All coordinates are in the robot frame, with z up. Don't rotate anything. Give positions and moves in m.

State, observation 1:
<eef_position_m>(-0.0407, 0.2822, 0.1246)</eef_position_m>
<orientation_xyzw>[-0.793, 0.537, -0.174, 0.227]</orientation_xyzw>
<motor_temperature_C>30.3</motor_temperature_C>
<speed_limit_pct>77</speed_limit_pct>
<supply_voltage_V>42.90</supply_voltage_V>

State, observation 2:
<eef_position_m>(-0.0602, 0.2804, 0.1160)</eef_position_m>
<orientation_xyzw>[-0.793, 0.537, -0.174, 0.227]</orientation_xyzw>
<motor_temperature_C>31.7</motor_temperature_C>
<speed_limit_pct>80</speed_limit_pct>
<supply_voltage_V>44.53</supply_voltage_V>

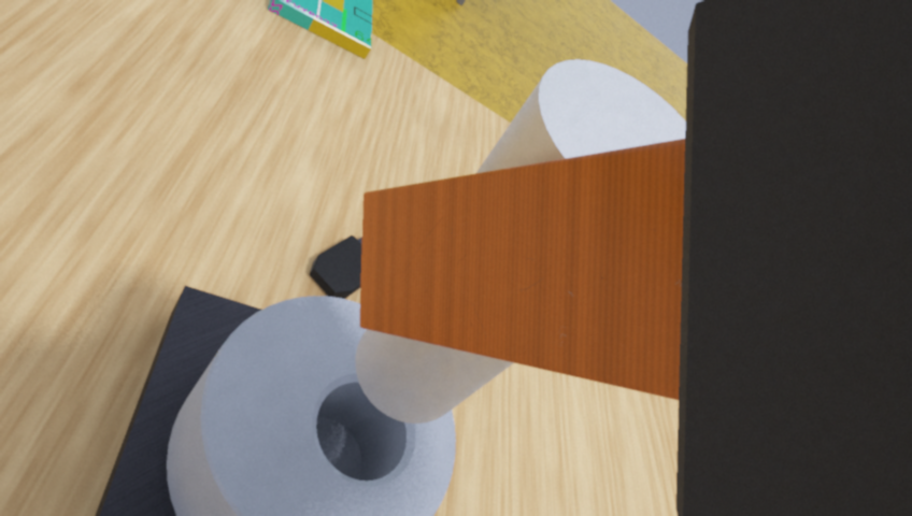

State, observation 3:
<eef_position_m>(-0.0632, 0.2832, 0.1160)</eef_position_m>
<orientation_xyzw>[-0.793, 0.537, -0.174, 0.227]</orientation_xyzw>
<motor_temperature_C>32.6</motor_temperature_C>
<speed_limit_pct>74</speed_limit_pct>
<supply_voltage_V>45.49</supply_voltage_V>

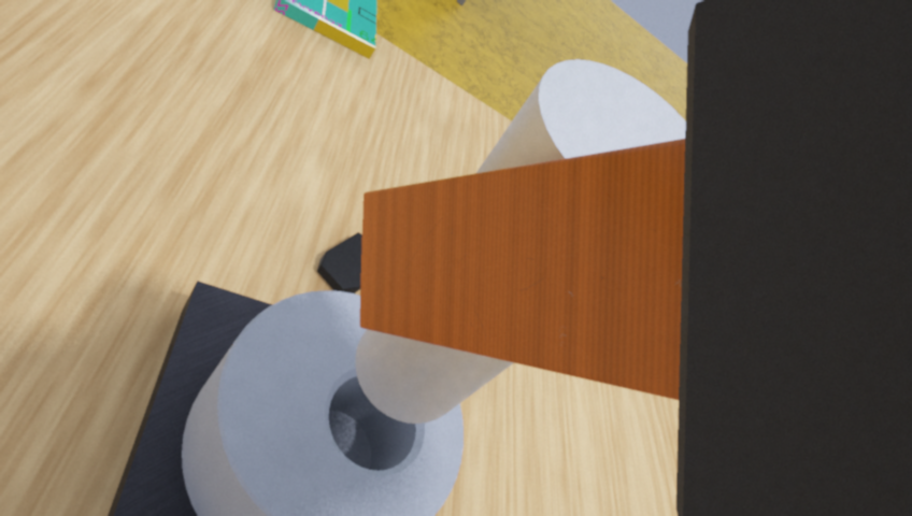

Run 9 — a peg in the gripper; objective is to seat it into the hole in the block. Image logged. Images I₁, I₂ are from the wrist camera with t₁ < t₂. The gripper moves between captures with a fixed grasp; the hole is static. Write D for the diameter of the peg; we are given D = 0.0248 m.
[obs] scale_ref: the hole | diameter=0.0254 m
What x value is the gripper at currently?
-0.0632 m

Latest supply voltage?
45.49 V
